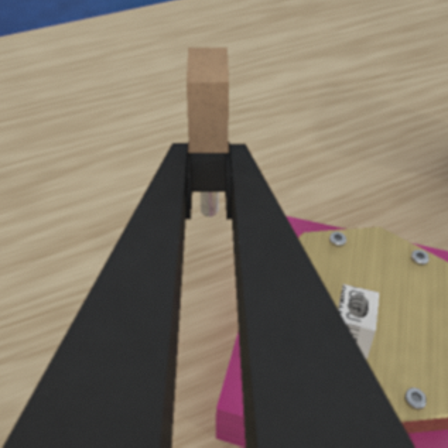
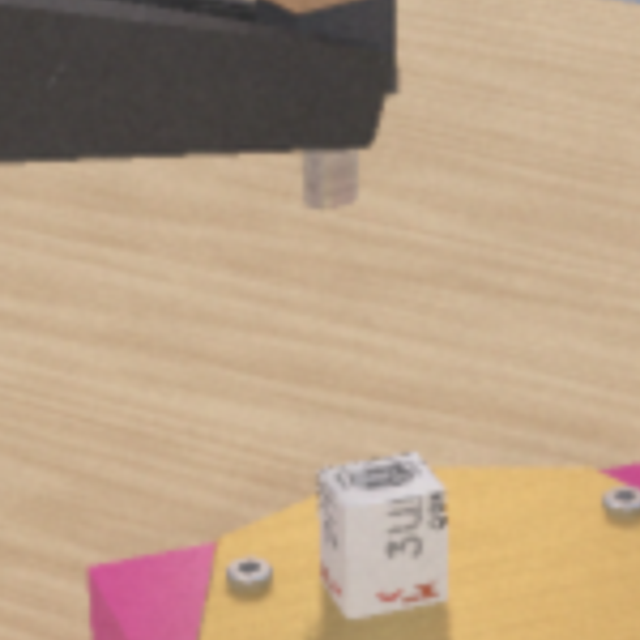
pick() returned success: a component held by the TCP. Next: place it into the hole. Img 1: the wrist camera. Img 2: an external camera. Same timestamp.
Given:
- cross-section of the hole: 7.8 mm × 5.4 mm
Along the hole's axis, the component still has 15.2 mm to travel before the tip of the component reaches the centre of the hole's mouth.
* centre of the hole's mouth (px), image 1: (358, 305)
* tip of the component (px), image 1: (209, 207)
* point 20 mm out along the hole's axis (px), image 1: (370, 260)
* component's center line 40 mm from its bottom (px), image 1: (208, 97)
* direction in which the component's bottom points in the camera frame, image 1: [0.02, 0.79, 0.61]
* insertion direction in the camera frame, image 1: [0.02, 0.79, 0.62]
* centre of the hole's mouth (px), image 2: (381, 477)
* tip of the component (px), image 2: (330, 200)
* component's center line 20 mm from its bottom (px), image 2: (327, 52)
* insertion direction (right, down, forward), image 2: [0.01, 0.91, 0.41]
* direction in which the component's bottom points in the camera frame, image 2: [0.00, 0.92, 0.40]
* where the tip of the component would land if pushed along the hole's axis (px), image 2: (333, 308)
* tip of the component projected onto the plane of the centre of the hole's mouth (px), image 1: (209, 241)
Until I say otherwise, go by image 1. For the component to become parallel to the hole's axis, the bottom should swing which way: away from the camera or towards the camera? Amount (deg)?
away, 0.7°
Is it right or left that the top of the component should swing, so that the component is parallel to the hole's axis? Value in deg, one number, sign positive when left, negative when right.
-0.6
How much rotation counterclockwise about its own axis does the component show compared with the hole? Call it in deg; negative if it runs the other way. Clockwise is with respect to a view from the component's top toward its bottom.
16.3
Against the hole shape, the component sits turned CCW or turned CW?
CCW
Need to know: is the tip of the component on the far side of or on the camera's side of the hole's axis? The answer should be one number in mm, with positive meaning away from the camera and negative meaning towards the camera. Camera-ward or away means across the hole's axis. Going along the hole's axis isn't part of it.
14.3
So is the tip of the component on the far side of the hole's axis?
yes
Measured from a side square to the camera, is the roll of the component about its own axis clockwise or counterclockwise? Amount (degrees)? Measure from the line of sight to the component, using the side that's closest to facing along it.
clockwise, 0.4°
